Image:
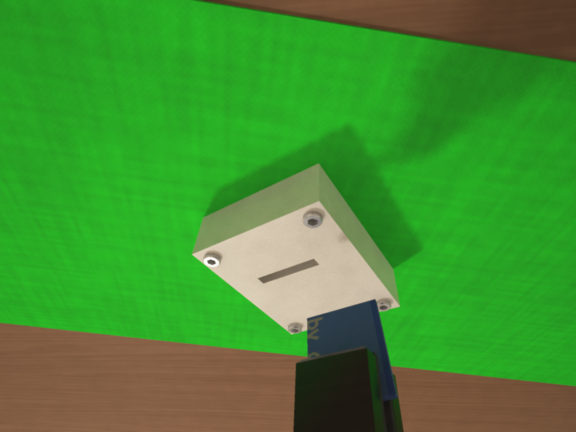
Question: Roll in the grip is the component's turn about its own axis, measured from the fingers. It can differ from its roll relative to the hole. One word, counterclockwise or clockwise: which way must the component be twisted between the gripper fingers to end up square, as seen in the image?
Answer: counterclockwise
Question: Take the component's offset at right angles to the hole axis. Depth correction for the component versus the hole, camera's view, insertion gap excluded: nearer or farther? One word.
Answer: farther
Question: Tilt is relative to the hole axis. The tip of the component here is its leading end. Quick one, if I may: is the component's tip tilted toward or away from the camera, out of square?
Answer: Away
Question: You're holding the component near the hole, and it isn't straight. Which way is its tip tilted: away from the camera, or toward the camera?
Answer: away
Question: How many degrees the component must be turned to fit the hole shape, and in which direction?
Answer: 7° counterclockwise
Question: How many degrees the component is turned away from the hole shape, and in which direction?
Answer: 7° clockwise
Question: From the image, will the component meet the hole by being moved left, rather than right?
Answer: Yes
